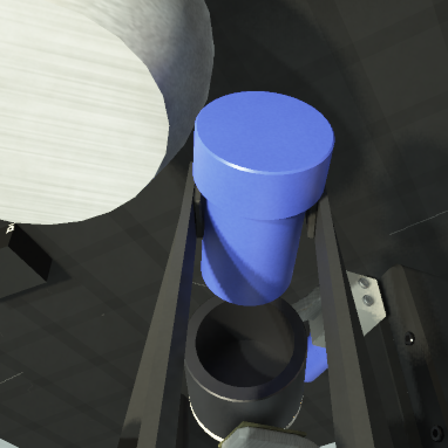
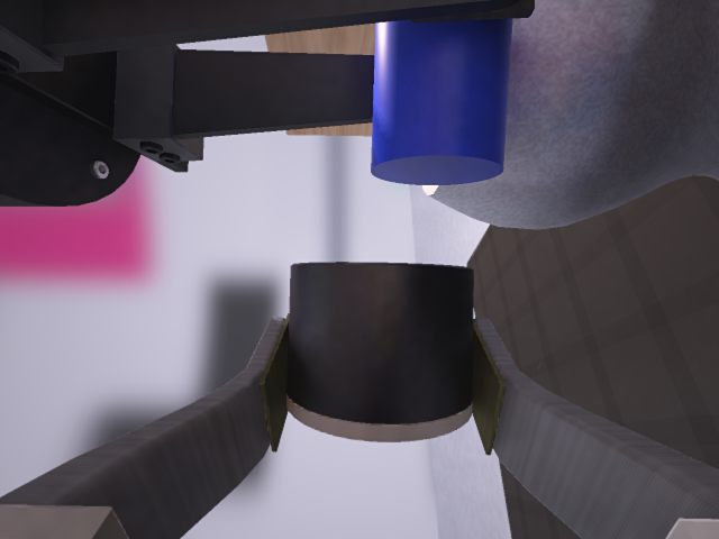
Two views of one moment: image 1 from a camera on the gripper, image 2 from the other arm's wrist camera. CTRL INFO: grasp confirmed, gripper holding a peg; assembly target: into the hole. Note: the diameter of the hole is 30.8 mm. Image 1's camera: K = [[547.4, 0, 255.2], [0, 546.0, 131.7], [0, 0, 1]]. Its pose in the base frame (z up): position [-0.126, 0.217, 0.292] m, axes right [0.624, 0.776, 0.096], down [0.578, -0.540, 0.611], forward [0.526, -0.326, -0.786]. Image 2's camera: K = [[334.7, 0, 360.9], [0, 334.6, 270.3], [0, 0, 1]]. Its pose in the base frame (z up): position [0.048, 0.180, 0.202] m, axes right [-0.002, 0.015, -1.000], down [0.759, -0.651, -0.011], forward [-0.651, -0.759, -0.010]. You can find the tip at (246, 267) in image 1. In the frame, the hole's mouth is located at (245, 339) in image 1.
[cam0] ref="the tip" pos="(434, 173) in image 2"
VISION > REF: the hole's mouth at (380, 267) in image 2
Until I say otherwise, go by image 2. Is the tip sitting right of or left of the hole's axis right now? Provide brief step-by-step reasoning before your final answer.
Tip at (434, 173), hole at (380, 267)
Gap along the axis ≈ 20.7 mm
Pushed straight in, it lands at (432, 268)
Its miss has a component of 51.8 px right
Scale that way ≈ 4.62 px/mm
Offset = 51.8 / 4.62 = 11.2 mm
So: Right
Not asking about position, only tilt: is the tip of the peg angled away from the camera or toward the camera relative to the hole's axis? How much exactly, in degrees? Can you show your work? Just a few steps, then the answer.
Tip at (434, 173)
30 mm back along its center line: (441, 29)
If it were straight, that would be at (436, 38)
The difference has a component of 9.7 px toward the camera
At about 3.42 px/mm, that's 9.7 / 3.42 = 2.8 mm
Its rear end leans asin(2.8 / 30) = 5° that way, so its tip points away from the camera
So: Away, 5 deg
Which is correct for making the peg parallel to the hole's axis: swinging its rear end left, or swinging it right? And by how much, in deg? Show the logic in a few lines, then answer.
Tip at (434, 173)
30 mm back along its center line: (441, 29)
If it were straight, that would be at (436, 38)
The difference has a component of 3.4 px right
At about 4.74 px/mm, that's 3.4 / 4.74 = 0.7 mm
Its rear end leans asin(0.7 / 30) = 1° that way, so its tip points left
So: Left, 1 deg
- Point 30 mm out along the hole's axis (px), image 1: (243, 278)
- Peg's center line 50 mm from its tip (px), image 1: (264, 136)
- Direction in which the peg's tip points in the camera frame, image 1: [-0.10, 0.81, 0.59]
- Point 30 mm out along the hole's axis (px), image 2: (383, 133)
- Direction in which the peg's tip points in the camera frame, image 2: [-0.03, 1.00, 0.07]
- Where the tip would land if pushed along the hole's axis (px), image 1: (247, 308)
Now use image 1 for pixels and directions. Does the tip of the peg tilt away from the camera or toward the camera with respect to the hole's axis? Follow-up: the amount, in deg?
Toward, 1 deg
